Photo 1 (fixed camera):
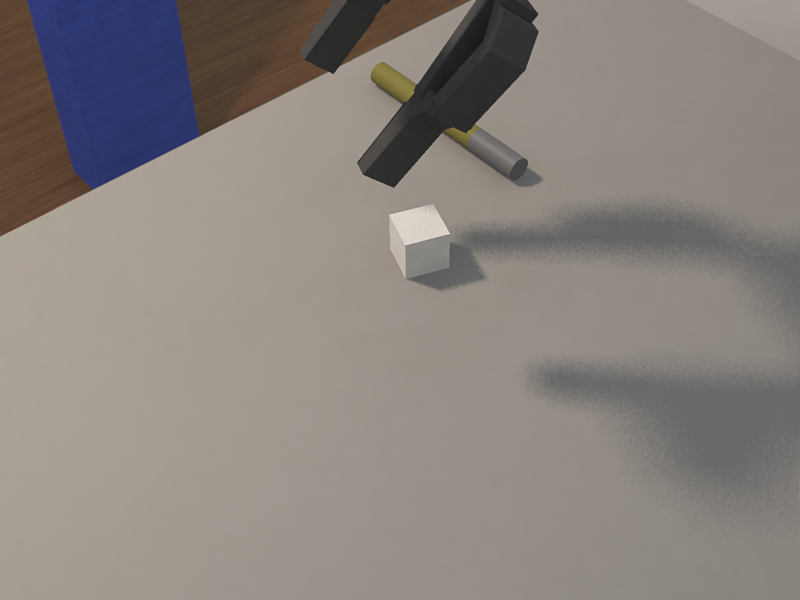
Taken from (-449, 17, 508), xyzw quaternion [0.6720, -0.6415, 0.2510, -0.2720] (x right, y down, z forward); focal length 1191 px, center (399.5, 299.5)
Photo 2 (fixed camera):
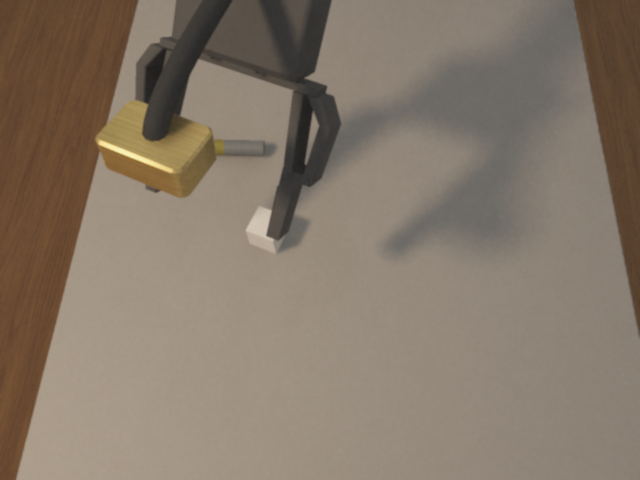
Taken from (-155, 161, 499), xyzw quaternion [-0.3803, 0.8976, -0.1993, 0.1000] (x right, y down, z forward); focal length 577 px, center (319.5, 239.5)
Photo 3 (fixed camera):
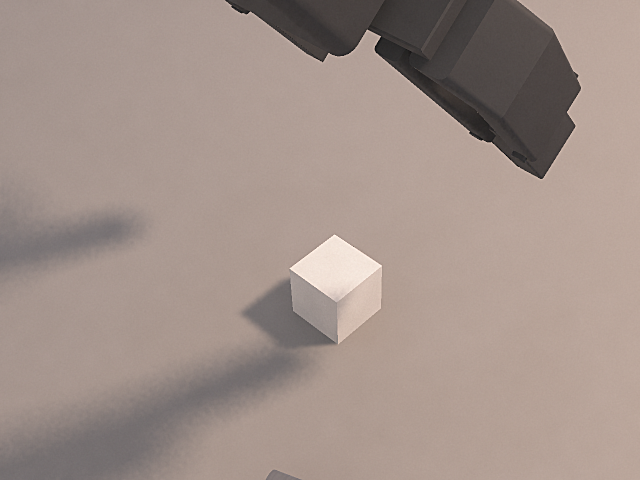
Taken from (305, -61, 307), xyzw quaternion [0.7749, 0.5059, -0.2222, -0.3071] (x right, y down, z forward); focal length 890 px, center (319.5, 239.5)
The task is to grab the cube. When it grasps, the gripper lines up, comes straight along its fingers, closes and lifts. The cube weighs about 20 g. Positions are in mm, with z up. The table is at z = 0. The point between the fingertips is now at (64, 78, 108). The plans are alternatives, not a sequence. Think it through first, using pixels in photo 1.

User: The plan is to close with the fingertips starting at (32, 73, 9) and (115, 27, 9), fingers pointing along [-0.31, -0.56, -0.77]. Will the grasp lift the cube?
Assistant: Open fingertips: (355, 285) and (438, 193)
Their height above the table: 9 mm
Way in: clear.
The fingers overlap it by 17 mm from their tips.
They meet a corner or a slope.
That's too steep for friction to hold.
Answer: No

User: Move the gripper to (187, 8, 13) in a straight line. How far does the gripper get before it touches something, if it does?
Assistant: Path of the gripper's tip: (344, 115) to (470, 118)
Height above the table: 108 mm to 13 mm
After 163 mm, a finger hits the marker at (507, 163).
Answer: About 163 mm

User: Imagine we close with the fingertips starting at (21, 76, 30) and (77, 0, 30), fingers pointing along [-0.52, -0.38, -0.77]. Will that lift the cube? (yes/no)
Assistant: Open fingertips: (346, 273) and (482, 209)
Their height above the table: 30 mm
Way in: clear.
The fingers overlap it by 6 mm from their tips.
Width at the pads: 30 mm
Once gripped, the pads press on it about 10° from head-on.
Weight: about 20 g
Center of mass: (419, 241)
The pads can hold that.
Answer: yes

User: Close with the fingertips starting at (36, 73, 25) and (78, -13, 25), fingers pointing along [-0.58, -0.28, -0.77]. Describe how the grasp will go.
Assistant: Open fingertips: (355, 261) and (503, 215)
Their height above the table: 25 mm
Way in: clear.
The fingers overlap it by 13 mm from their tips.
Width at the pads: 27 mm
Once gripped, the pads press on it head-on.
Weight: about 20 g
Center of mass: (419, 241)
The pads can hold that.
Answer: It's held firmly, and lifts cleanly.

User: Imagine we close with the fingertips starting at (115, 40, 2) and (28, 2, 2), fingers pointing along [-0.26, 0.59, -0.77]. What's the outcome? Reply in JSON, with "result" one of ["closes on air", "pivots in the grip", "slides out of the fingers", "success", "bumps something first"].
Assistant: Open fingertips: (417, 200) and (477, 302)
Their height above the table: 2 mm
Way in: a finger hits the table at (496, 301).
Answer: {"result": "bumps something first"}
